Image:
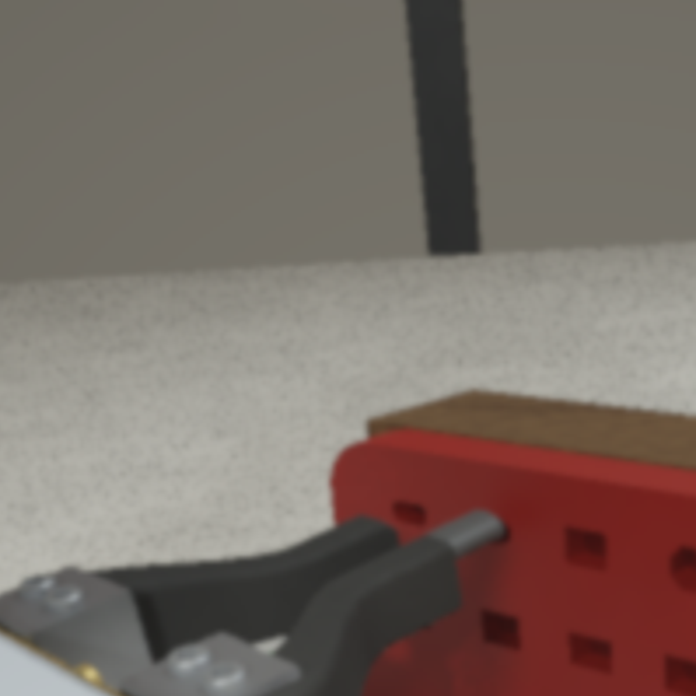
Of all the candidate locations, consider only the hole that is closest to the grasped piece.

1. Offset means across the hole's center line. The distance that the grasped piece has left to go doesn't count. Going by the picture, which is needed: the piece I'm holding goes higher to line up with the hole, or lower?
lower
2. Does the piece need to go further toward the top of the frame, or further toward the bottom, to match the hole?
Further toward the bottom
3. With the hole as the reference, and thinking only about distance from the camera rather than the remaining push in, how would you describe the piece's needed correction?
Further from the camera
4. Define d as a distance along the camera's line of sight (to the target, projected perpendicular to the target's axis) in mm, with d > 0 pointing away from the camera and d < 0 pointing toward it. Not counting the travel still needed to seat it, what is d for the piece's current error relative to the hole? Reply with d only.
-3
